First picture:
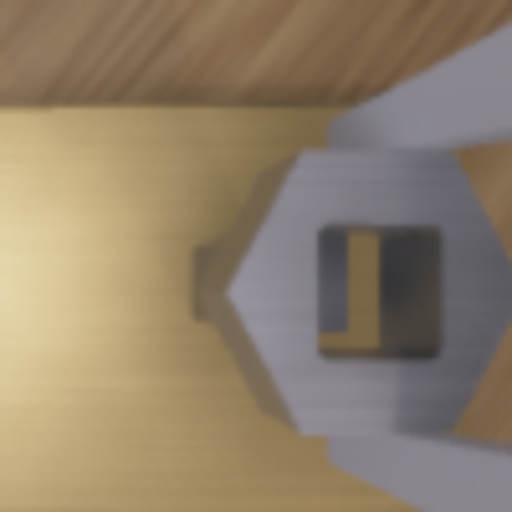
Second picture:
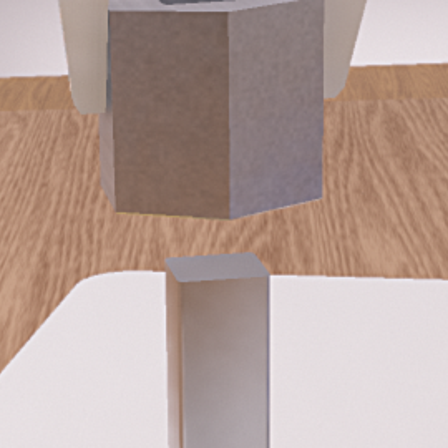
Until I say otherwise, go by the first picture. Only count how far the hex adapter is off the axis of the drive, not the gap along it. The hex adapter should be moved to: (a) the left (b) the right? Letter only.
a

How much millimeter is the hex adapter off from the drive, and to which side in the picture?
1 mm to the right

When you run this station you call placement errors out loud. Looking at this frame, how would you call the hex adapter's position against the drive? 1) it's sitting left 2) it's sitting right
2

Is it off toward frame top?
No

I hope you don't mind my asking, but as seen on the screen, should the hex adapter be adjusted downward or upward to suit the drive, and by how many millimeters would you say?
Upward, 1 mm

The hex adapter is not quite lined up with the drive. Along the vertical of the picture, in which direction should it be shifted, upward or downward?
Upward
